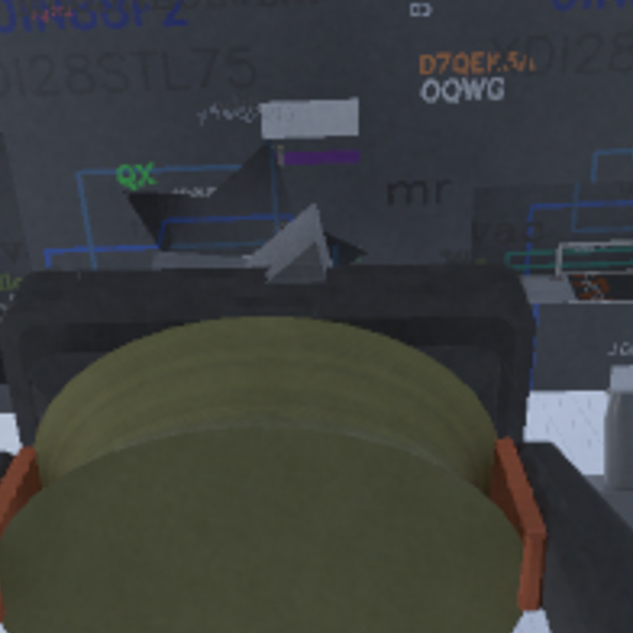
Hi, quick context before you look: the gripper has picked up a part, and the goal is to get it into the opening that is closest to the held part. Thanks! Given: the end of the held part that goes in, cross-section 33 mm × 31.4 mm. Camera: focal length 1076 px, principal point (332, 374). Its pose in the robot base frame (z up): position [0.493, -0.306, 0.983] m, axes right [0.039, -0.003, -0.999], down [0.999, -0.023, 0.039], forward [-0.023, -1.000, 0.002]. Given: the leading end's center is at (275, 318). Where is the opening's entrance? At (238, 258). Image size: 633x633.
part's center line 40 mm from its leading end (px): (264, 530)
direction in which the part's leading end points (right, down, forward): [-0.02, -0.55, 0.84]
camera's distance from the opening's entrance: 15.9 cm
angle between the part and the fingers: 9°
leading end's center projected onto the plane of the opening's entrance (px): (279, 235)
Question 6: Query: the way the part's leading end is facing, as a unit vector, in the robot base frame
[-0.57, -0.82, 0.00]
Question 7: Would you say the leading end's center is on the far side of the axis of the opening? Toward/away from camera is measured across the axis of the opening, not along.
no
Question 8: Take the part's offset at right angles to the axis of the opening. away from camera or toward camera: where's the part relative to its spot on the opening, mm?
toward camera, 4.3 mm
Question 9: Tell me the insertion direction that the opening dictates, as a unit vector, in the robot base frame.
[-0.57, -0.82, 0.00]
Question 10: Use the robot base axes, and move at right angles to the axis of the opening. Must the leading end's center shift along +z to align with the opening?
yes
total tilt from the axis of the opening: 0°
